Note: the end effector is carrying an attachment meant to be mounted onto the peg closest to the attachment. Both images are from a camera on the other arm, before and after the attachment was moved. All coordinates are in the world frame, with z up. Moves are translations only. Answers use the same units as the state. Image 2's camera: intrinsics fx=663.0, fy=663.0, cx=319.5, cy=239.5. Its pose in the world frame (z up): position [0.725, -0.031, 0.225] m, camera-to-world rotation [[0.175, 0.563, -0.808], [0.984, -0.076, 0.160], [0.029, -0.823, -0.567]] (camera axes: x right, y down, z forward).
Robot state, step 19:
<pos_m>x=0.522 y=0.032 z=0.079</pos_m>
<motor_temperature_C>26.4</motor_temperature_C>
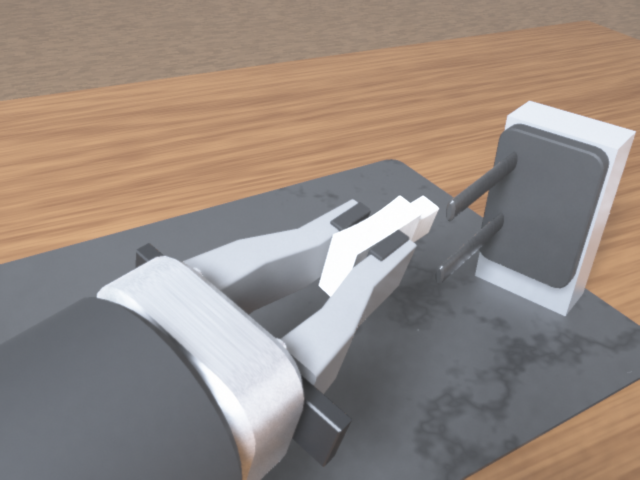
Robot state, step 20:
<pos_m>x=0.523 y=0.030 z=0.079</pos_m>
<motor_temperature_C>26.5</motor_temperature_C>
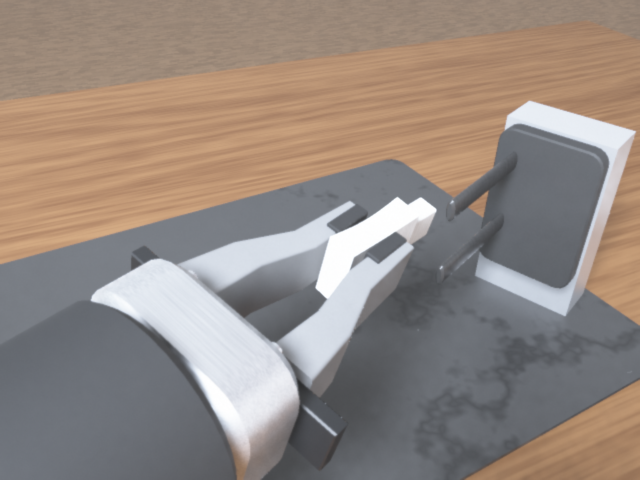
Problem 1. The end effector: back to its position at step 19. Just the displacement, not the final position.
x=-0.001 y=0.002 z=0.000
